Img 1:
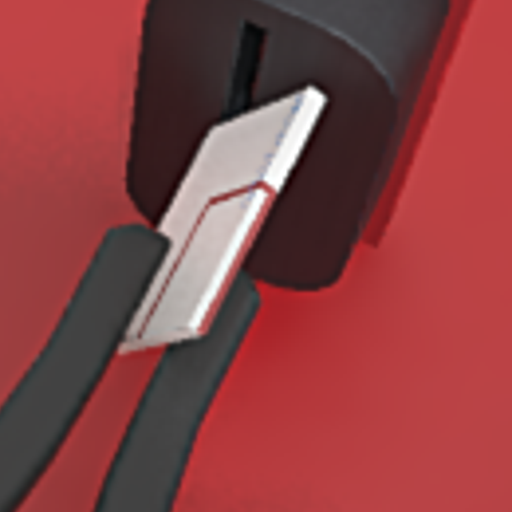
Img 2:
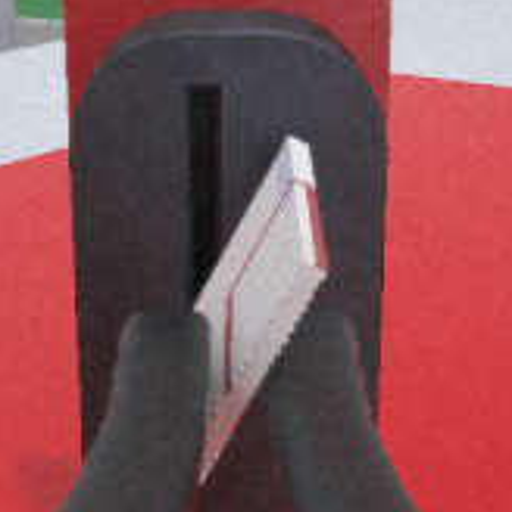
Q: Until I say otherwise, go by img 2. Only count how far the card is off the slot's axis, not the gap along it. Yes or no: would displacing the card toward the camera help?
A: Yes

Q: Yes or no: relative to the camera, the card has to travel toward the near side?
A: Yes

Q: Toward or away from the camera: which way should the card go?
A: Toward the camera

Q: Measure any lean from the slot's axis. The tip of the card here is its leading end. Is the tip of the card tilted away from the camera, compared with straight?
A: No

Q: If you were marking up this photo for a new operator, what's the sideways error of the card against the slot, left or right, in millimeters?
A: Right, 4 mm

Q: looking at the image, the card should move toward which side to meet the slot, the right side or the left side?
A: the left side

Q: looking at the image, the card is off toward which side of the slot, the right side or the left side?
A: the right side

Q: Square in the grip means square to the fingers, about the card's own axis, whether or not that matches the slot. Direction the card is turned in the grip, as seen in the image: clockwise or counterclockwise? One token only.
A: clockwise

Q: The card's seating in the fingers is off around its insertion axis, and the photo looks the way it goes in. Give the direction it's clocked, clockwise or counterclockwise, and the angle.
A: clockwise, 27°

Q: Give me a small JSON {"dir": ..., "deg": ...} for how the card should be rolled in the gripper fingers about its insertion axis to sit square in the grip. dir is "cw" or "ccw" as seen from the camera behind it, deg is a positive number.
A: {"dir": "ccw", "deg": 27}

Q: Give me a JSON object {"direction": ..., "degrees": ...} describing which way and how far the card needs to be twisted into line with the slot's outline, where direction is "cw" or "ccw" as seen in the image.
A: {"direction": "ccw", "degrees": 27}
